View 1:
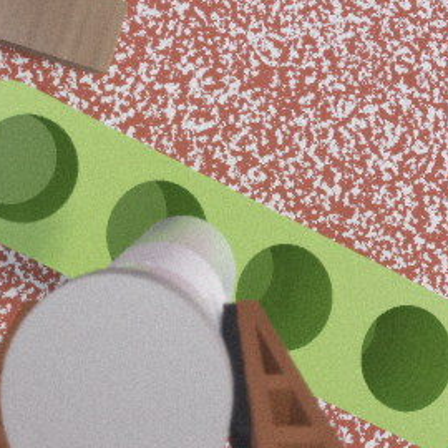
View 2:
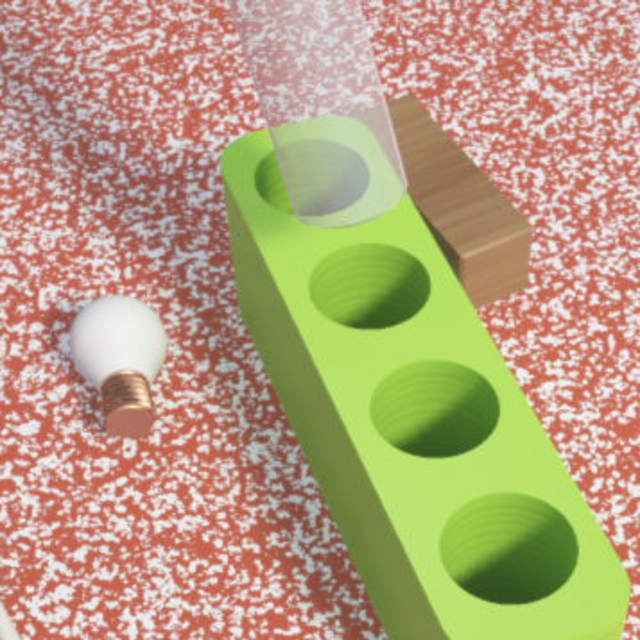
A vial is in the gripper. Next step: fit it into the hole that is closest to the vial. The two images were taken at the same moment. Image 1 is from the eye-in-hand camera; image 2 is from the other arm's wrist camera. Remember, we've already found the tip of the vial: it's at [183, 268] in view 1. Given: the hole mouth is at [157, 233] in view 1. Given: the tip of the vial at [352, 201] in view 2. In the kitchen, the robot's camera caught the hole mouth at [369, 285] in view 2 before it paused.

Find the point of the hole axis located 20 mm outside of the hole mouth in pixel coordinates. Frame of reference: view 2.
[367, 217]

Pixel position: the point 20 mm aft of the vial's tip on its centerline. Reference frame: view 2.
[326, 112]

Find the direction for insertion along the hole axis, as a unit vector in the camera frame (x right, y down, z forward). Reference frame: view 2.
[-0.02, 0.59, 0.81]

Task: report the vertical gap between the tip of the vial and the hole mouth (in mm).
26.8 mm

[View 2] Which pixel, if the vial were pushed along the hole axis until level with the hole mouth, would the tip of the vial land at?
[356, 295]

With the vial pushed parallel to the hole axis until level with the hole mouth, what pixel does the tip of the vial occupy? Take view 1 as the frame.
[156, 250]

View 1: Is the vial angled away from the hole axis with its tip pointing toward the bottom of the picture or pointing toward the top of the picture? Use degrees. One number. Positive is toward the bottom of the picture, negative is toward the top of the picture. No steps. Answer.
1.4

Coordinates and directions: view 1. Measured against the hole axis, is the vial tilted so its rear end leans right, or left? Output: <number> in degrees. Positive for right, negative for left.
-19.7

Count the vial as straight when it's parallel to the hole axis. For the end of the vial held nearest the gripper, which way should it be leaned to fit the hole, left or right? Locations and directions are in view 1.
right

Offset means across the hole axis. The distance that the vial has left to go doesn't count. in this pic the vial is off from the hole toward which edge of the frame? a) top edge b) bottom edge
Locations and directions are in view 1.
b

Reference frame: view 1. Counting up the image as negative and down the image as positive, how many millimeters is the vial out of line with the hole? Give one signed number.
+4.2 mm

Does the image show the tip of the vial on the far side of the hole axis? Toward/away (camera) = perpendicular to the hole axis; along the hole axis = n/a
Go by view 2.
No
